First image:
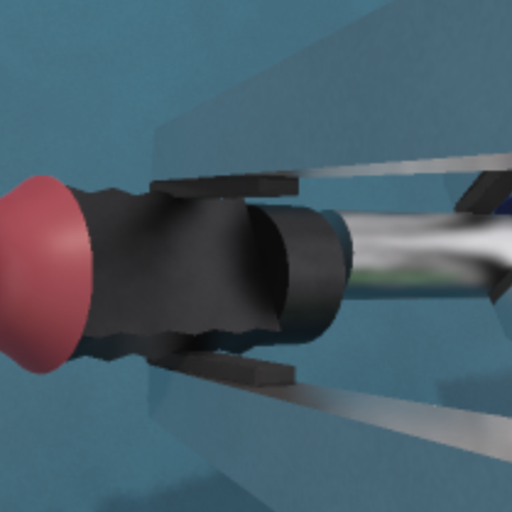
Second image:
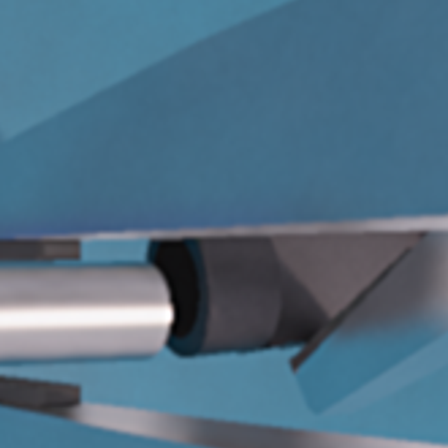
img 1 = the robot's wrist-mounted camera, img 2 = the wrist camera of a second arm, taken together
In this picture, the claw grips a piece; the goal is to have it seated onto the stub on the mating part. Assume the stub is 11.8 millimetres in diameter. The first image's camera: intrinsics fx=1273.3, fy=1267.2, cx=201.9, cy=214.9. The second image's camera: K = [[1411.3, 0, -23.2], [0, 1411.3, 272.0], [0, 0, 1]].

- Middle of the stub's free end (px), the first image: (326, 254)
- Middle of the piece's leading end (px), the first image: (298, 274)
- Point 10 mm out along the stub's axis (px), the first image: (260, 253)
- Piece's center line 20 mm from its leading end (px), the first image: (171, 274)
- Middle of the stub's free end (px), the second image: (141, 310)
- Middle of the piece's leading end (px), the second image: (175, 286)
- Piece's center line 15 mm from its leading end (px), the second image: (283, 275)
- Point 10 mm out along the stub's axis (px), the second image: (210, 309)
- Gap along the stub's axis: 5.1 mm
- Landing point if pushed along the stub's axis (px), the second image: (139, 286)
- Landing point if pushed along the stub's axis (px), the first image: (331, 274)
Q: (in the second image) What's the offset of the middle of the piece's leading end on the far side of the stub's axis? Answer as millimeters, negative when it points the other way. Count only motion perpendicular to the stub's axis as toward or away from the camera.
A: 0.3
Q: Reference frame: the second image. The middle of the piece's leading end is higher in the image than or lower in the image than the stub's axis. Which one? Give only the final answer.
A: Higher
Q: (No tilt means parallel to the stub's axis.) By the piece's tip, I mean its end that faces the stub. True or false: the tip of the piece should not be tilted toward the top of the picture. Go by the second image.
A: False
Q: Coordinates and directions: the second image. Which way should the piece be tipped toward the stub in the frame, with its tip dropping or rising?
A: rising
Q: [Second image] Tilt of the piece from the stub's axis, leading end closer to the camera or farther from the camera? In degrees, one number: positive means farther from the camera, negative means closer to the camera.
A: 8
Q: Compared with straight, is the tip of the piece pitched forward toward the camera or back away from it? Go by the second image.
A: The tip is pitched back away from the camera.
